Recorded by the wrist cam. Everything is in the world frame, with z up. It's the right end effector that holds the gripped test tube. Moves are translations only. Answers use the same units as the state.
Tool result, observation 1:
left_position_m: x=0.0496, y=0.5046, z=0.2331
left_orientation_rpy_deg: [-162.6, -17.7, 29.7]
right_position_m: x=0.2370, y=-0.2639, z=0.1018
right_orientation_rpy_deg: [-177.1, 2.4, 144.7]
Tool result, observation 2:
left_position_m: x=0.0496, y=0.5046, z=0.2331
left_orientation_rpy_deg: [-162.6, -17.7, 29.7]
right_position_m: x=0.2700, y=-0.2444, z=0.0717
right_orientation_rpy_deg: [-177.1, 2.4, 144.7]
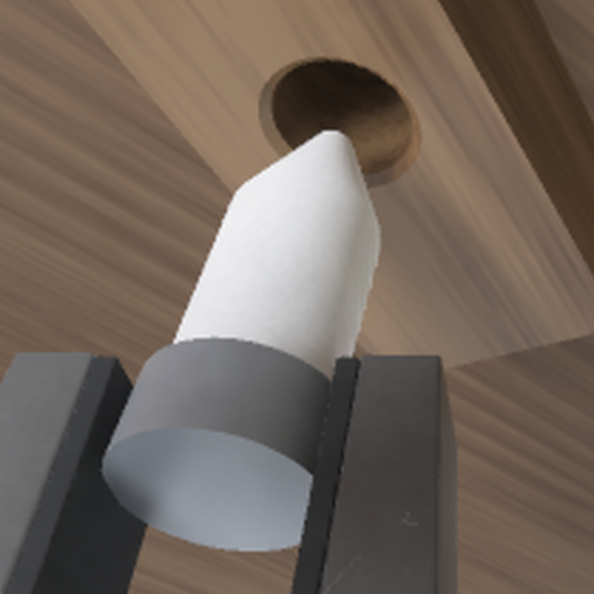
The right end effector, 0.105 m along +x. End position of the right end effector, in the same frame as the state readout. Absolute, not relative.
x=0.3750, y=-0.2444, z=0.0717
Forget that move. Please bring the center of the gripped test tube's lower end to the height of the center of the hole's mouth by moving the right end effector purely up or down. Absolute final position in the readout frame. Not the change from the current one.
x=0.2700, y=-0.2444, z=0.0684
